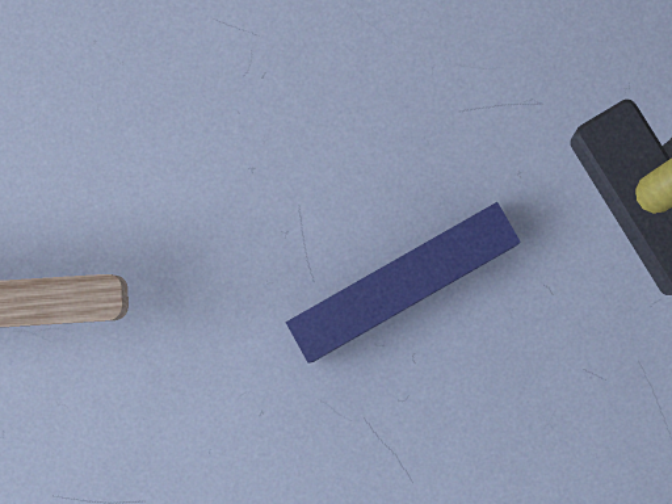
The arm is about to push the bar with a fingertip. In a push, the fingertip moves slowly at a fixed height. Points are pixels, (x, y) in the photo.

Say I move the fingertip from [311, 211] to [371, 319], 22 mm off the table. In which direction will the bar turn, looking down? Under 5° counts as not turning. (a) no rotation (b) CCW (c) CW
b
